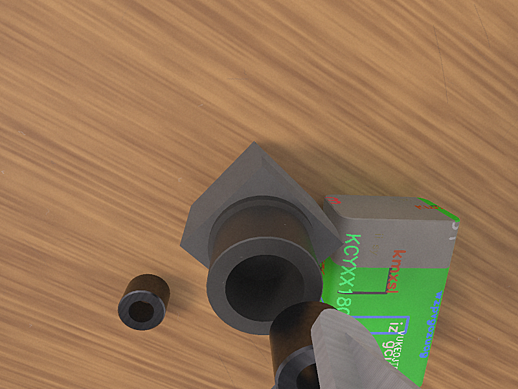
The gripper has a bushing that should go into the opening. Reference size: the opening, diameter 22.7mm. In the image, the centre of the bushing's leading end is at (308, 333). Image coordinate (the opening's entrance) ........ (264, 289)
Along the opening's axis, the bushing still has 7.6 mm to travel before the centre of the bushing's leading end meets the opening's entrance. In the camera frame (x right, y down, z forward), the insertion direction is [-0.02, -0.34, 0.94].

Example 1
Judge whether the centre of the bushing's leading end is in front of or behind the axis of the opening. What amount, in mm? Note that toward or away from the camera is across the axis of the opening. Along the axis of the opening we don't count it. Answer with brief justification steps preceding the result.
Leading end at (308, 333), opening at (264, 289)
Gap along the axis ≈ 7.6 mm
Pushed straight in, it lands at (304, 314)
Its miss has a component of 29.9 px away from the viewer
Scale that way ≈ 2.87 px/mm
Offset = 29.9 / 2.87 = 10.4 mm
Answer: Behind, 10.4 mm

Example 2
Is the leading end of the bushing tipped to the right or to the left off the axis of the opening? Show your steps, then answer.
Leading end at (308, 333)
10 mm back along its center line: (315, 363)
If it were straight, that would be at (314, 362)
The difference has a component of 1.5 px to the right
At about 4.05 px/mm, that's 1.5 / 4.05 = 0.4 mm
Its rear end leans asin(0.4 / 10) = 2° that way, so its leading end points to the left
Answer: Left

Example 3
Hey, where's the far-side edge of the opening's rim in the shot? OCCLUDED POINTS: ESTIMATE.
(270, 321)

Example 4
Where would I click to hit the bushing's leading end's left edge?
(269, 339)

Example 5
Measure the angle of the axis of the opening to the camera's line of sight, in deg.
36°

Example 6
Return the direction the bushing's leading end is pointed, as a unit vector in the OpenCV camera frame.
[-0.06, -0.36, 0.93]

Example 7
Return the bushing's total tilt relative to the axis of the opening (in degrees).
3°

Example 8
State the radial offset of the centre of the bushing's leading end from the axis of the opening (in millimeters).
14.5 mm
